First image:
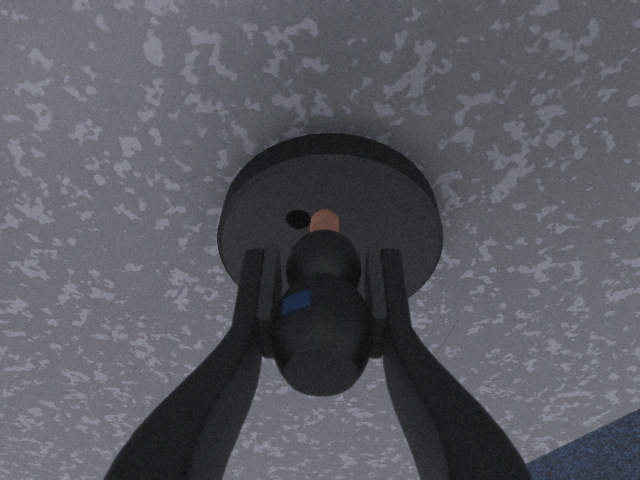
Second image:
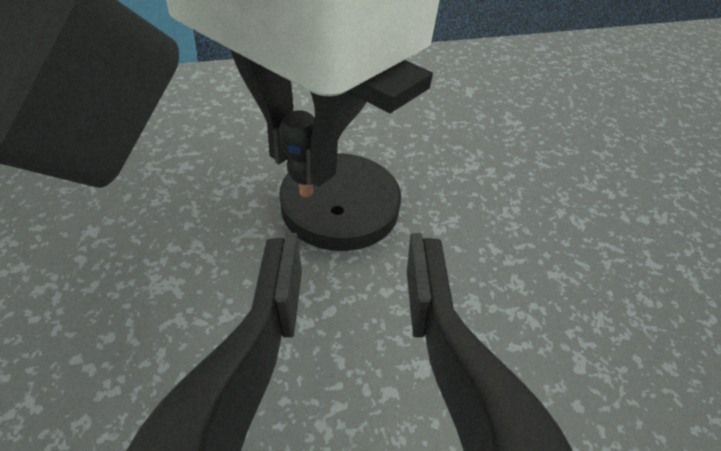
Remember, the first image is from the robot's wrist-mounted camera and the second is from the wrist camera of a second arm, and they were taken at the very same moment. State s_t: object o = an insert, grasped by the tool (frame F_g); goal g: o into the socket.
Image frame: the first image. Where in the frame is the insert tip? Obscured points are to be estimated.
(325, 216)
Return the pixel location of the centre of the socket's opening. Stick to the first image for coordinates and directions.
(298, 220)
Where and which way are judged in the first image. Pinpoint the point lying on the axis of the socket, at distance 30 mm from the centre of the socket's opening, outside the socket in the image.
(291, 313)
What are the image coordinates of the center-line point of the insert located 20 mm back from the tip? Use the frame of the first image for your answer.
(323, 280)
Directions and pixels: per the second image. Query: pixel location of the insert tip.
(306, 194)
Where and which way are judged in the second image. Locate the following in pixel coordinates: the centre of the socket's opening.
(337, 210)
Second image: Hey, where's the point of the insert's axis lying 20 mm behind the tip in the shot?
(303, 160)
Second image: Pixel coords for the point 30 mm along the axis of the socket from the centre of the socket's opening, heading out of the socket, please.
(339, 160)
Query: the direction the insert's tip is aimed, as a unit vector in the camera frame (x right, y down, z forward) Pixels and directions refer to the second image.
[-0.02, 0.63, 0.78]
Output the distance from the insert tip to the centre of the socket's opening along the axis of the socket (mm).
14 mm
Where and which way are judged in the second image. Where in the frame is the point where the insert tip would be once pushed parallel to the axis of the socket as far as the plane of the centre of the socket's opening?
(307, 217)
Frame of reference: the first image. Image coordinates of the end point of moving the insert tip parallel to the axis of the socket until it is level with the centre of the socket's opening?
(325, 177)
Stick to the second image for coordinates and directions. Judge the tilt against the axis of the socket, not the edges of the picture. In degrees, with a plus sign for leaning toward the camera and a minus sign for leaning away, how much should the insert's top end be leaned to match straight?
-3°
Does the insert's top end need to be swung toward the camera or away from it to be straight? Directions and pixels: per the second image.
The top end needs to be swung away from the camera.
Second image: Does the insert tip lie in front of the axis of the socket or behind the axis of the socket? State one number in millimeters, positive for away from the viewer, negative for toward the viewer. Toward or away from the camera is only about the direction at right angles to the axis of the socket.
-5
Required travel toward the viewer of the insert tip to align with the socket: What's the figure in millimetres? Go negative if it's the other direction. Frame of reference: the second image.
-5
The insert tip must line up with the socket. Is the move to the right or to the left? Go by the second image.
Right
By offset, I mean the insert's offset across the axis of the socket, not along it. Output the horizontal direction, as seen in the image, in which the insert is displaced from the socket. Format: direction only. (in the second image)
left
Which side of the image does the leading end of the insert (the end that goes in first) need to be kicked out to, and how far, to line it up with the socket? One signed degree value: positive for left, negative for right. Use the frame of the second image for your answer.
3°
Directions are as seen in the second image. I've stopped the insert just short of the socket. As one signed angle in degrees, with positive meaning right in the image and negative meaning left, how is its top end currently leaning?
-3°
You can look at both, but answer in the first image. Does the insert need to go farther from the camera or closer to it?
Farther from the camera, by 13 mm.
